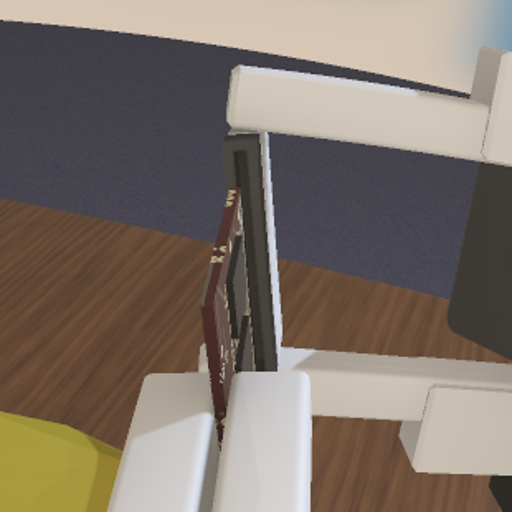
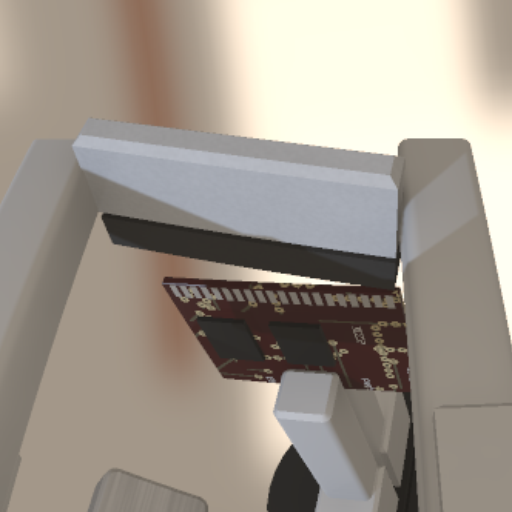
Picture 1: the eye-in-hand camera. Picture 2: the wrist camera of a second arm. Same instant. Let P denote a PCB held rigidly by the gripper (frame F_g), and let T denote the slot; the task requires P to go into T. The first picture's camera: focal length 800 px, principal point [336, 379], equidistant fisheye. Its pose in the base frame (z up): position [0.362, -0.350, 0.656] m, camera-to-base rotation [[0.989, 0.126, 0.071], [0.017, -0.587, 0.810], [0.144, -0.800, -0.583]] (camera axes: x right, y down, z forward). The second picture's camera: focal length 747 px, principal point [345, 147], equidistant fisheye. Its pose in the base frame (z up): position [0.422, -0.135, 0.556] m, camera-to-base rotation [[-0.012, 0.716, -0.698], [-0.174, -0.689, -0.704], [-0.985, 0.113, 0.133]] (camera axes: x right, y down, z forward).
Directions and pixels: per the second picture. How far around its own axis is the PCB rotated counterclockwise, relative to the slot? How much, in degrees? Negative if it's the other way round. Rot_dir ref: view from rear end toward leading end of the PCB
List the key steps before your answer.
Across its leading end, its midline runs from [163, 279] to [398, 290]
Matched to the slot, that would run from [164, 276] to [397, 293]
So it's rolled about 2° clockwise
So: -2
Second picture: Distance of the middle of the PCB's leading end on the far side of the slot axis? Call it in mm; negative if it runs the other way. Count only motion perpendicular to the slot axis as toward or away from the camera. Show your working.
The second picture: leading end at [274, 285], slot at [251, 252]
The first picture: leading end at [244, 300], slot at [249, 268]
Let g be the gap along the axis, d the offset away from the second picture's camera, and s the offset to the right in the second picture
s ≈ 2.6 mm
In the second picture it looks 6.2 mm out along the axis: 0.6 g - 0.8 d + 0.01 s = 6.2
In the first picture it looks 0.7 mm across the axis (right is positive): -1.0 d - 0.09 s = 0.7
Solving: g = 9.0 mm, d = -0.9 mm
So: -0.9
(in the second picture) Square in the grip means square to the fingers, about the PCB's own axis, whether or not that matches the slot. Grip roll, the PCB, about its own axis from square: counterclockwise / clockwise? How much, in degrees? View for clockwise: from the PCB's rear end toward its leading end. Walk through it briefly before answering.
Across its leading end, its midline runs from [163, 279] to [398, 290]
Square in the fingers, that would run from [163, 279] to [398, 290]
So it's rolled about 0°
So: 0 degrees
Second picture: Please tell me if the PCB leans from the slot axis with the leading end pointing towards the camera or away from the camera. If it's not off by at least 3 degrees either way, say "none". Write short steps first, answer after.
Leading end at [274, 285]
20 mm back along its center line: [302, 347]
If it were straight, that would be at [285, 344]
The difference has a component of 6.4 px towards the camera
At about 4.64 px/mm, that's 6.4 / 4.64 = 1.4 mm
Its rear end leans asin(1.4 / 20) = 4° that way, so its leading end points away from the camera
So: Away
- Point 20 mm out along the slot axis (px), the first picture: [237, 311]
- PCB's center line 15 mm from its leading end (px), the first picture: [236, 352]
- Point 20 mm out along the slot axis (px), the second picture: [265, 318]
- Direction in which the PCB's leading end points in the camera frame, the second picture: [-0.19, -0.71, -0.68]
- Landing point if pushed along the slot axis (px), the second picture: [268, 254]
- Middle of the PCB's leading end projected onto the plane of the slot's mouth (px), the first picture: [249, 282]
